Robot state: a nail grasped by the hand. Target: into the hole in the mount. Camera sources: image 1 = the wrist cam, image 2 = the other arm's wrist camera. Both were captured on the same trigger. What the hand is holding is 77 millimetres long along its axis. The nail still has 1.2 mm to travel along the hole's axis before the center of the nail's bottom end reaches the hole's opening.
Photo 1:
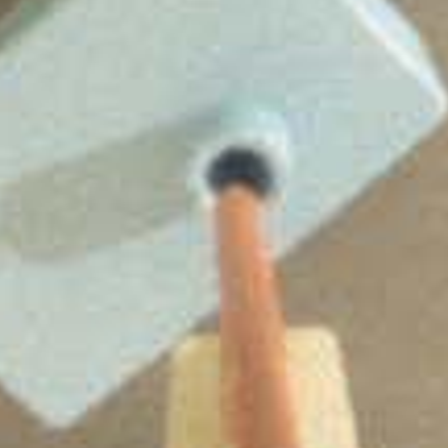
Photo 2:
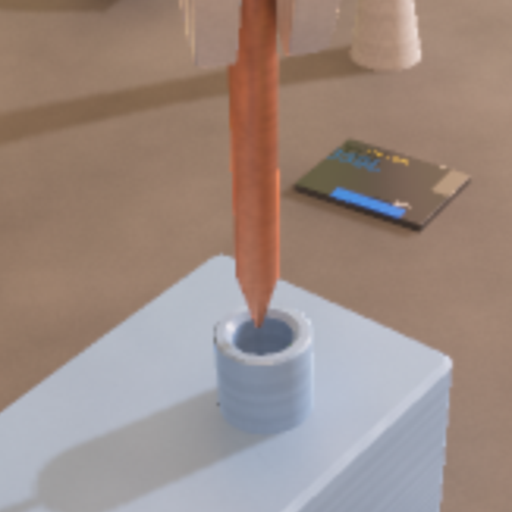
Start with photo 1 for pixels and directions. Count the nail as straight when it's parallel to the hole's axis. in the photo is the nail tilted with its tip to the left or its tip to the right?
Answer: left
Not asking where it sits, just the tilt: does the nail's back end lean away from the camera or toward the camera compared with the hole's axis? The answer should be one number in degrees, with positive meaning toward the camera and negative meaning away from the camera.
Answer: +1
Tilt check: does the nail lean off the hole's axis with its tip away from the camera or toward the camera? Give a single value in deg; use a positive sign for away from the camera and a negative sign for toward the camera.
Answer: +1
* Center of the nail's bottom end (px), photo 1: (233, 186)
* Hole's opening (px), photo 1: (237, 182)
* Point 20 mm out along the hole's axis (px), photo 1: (239, 245)
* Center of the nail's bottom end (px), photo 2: (258, 325)
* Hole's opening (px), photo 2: (262, 331)
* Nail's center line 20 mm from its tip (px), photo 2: (255, 199)
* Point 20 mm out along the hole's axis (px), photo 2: (255, 208)
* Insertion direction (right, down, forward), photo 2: [0.09, 0.67, 0.74]
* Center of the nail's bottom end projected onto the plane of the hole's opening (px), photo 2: (258, 332)
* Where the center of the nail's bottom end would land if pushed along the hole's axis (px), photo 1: (233, 182)
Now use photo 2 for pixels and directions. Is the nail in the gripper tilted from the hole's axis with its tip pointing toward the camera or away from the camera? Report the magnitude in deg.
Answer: 1 degree toward
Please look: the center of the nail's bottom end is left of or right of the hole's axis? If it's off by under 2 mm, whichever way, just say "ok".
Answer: ok
